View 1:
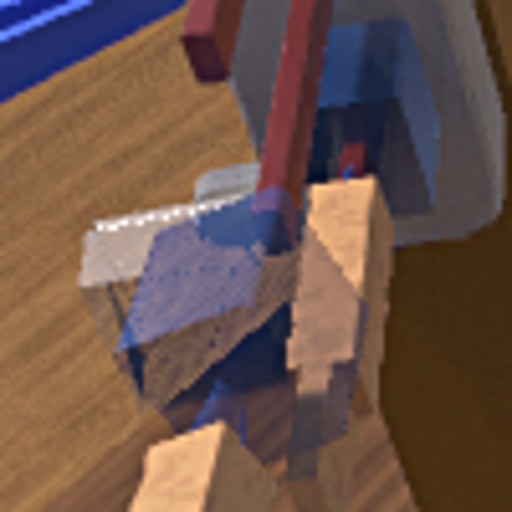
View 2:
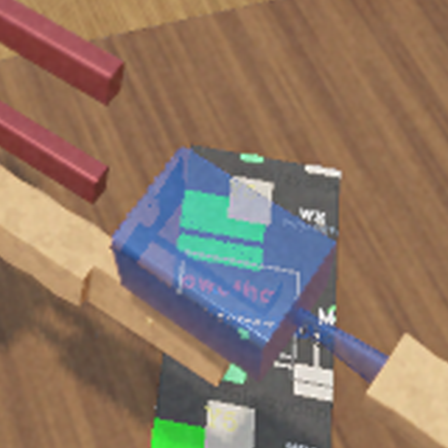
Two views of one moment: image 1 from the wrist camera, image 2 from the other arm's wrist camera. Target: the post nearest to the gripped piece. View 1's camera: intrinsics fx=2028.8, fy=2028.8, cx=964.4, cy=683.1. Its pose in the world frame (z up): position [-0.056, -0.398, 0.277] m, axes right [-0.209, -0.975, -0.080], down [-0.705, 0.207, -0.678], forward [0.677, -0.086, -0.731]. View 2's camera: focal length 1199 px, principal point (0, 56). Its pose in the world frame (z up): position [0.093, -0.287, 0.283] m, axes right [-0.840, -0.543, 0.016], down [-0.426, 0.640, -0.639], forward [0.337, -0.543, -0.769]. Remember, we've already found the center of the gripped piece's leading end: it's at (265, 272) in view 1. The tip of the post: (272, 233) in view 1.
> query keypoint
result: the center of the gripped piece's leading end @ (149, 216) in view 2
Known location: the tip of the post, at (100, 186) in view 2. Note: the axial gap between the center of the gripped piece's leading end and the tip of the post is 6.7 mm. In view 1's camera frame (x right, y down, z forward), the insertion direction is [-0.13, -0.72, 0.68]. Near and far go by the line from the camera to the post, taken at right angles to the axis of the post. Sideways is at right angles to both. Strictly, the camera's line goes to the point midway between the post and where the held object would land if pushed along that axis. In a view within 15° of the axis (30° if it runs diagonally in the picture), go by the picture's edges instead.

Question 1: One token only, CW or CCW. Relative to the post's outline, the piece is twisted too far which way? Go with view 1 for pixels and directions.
CCW

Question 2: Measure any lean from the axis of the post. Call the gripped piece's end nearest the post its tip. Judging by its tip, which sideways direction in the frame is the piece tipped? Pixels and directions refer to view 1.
Right

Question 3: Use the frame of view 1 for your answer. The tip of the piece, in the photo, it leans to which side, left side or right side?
right
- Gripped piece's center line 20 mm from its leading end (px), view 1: (230, 403)
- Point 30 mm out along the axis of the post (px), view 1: (239, 427)
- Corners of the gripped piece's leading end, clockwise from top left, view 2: (183, 142), (187, 196), (119, 286), (107, 240)
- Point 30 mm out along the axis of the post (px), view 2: (336, 332)
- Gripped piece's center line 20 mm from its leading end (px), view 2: (304, 320)
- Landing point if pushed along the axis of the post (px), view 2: (100, 186)
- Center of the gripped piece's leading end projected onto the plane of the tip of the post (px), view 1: (271, 232)
